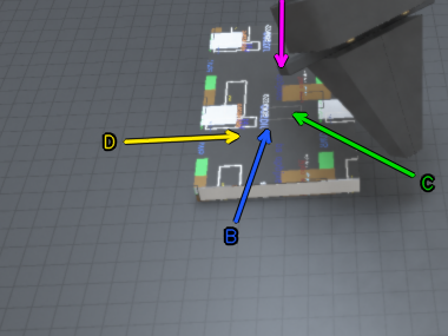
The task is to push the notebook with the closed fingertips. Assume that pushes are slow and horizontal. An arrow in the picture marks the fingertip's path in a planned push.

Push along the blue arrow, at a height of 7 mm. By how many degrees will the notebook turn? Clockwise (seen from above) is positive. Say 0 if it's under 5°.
0
